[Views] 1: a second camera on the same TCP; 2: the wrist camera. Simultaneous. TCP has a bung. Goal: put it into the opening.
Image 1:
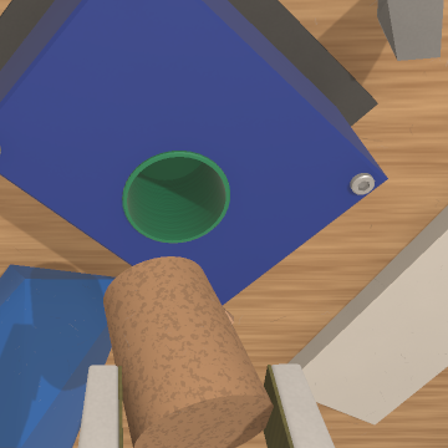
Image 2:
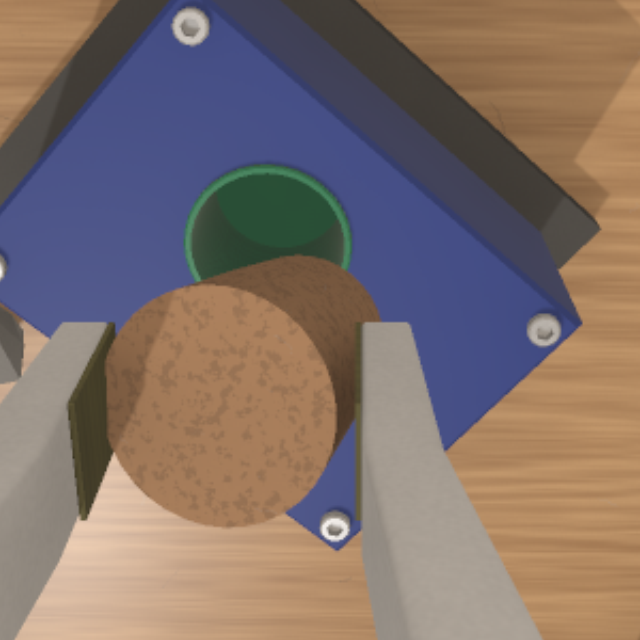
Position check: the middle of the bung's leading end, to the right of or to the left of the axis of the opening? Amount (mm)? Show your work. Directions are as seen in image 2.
Leading end at (302, 337), opening at (267, 246)
Gap along the axis ≈ 39.0 mm
Pushed straight in, it lands at (313, 243)
Its miss has a component of 44.0 px right
Scale that way ≈ 5.45 px/mm
Offset = 44.0 / 5.45 = 8.1 mm
So: 8.1 mm right
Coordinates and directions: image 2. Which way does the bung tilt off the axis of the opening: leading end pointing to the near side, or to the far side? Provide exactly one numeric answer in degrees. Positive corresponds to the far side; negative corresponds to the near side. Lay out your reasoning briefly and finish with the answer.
Leading end at (302, 337)
30 mm back along its center line: (232, 393)
If it were straight, that would be at (290, 446)
The difference has a component of 36.9 px to the near side
At about 7.15 px/mm, that's 36.9 / 7.15 = 5.2 mm
Its back end leans asin(5.2 / 30) = 10° that way, so its leading end points to the far side
So: +10
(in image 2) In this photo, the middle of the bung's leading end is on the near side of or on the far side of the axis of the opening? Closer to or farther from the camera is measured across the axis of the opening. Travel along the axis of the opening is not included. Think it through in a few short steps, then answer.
Image 2: leading end at (302, 337), opening at (267, 246)
Image 1: leading end at (154, 291), opening at (176, 200)
Let g be the gap along the axis, d the offset away from image 2's camera, and s the offset to the right in image 2
s ≈ 8.1 mm
In image 2 it looks 12.1 mm out along the axis: 0.37 g + 0.93 d - 0.05 s = 12.1
In image 1 it looks 20.4 mm out along the axis: 0.54 g - 0.79 d - 0.29 s = 20.4
Solving: g = 39.1 mm, d = -2.1 mm
So: near side
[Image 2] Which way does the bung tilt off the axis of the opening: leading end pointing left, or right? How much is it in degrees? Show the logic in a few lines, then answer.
Leading end at (302, 337)
30 mm back along its center line: (232, 393)
If it were straight, that would be at (290, 446)
The difference has a component of 65.4 px left
At about 8.22 px/mm, that's 65.4 / 8.22 = 8.0 mm
Its back end leans asin(8.0 / 30) = 15° that way, so its leading end points right
So: 15 deg right
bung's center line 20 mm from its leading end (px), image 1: (180, 363)
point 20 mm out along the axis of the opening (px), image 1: (182, 241)
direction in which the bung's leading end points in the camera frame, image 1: [-0.22, -0.72, 0.65]
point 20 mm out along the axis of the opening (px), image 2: (258, 290)
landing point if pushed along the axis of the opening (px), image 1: (147, 203)
